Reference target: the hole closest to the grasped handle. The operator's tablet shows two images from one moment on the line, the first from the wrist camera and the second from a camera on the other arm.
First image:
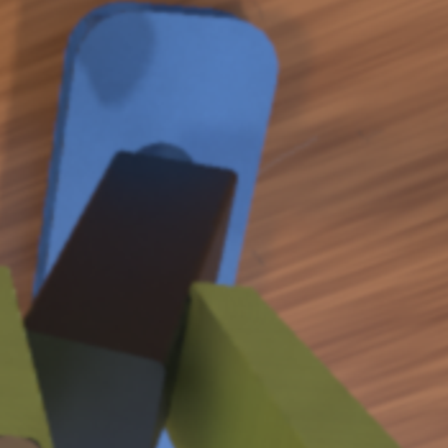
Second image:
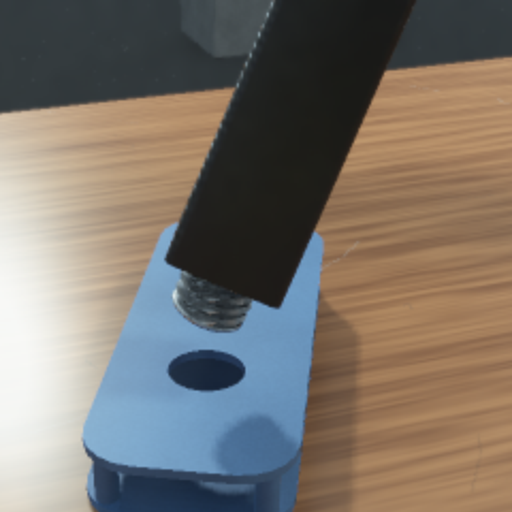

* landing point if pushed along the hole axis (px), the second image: [206, 370]
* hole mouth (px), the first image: [158, 179]
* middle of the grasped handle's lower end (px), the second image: [207, 311]
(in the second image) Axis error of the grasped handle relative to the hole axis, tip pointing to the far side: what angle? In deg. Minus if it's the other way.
2.5
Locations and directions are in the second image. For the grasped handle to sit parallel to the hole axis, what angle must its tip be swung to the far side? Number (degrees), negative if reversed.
-2.5
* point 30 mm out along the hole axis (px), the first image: [193, 227]
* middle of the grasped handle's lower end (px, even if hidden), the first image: [173, 199]
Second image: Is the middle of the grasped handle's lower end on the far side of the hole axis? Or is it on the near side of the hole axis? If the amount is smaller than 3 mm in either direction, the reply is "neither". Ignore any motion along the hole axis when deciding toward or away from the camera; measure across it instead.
neither
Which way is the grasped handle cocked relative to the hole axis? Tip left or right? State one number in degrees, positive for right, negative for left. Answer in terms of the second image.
-20.4
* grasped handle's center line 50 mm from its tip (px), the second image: [309, 74]
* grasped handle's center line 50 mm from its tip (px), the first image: [134, 285]
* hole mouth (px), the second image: [206, 369]
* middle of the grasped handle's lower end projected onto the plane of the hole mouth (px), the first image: [158, 179]
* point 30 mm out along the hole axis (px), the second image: [207, 237]
